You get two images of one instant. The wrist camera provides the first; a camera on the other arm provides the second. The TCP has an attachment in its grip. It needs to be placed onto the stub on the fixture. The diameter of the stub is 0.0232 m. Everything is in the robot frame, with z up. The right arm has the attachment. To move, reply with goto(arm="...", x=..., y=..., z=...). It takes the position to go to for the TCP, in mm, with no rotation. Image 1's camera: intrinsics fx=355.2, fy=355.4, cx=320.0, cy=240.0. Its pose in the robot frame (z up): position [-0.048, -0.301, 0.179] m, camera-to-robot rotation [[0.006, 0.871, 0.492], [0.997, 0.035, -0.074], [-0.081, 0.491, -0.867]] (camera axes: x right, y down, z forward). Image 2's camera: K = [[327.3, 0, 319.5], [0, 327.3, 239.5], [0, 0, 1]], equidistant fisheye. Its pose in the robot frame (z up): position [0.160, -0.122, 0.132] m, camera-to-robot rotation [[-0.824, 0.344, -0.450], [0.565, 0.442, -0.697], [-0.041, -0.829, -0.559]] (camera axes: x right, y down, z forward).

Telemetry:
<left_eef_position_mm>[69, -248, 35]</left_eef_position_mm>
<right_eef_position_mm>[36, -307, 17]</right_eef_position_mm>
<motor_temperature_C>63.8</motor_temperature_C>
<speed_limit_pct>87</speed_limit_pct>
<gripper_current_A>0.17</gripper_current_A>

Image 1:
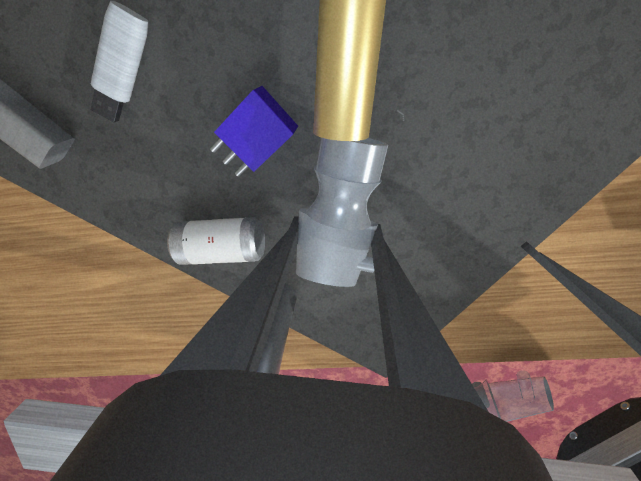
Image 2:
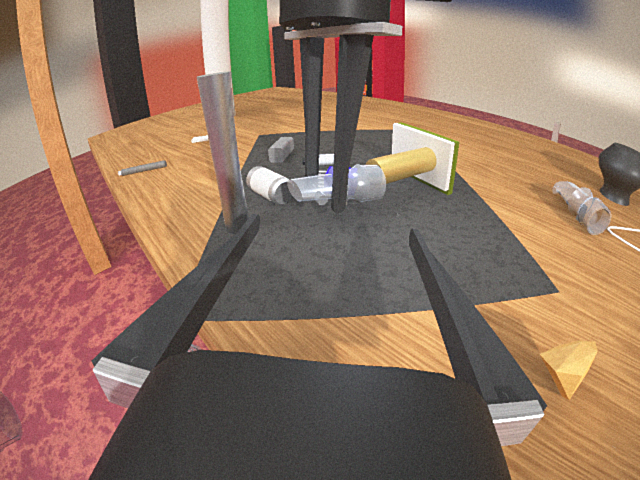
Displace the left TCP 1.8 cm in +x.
goto(arm="left", x=87, y=-248, z=35)

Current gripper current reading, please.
0.17 A
